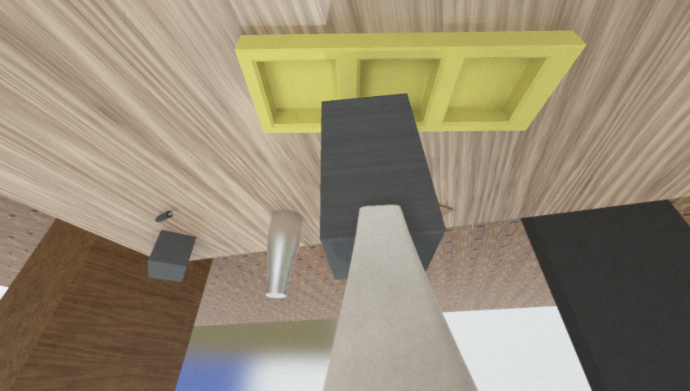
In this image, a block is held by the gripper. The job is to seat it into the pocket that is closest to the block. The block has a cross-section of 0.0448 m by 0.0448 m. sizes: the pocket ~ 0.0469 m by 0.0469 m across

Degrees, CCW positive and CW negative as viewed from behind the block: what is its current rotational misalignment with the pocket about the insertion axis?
4°
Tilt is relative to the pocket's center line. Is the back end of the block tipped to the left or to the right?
right
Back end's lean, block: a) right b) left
a
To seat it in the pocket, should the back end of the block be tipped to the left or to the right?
left
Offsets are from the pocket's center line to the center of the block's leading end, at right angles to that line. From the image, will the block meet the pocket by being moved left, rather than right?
No
